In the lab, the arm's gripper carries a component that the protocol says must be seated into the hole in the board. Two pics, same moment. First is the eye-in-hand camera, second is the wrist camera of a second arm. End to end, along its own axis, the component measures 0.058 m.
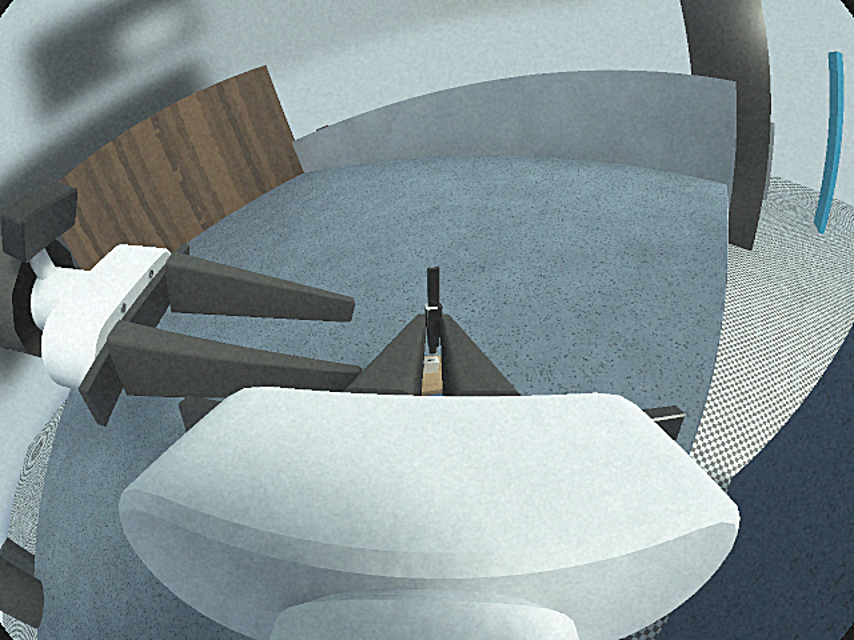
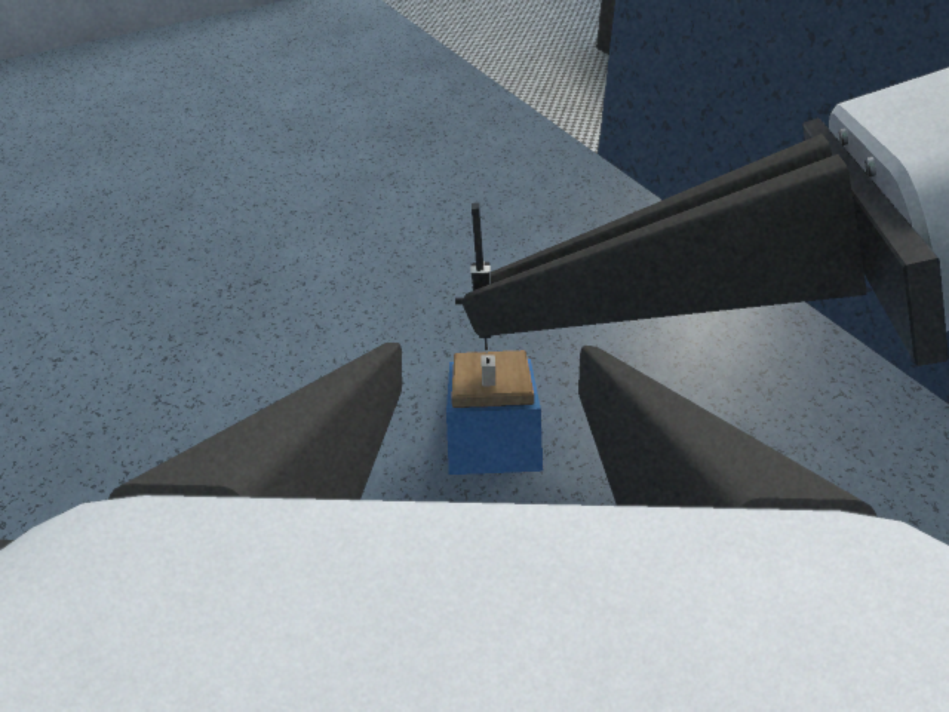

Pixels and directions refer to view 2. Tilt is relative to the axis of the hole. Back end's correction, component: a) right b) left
a
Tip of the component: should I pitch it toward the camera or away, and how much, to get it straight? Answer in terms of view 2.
Toward, 7°
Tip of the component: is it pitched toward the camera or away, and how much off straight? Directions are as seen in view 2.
Away, 7°
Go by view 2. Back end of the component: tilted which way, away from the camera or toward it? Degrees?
Toward the camera, 7°
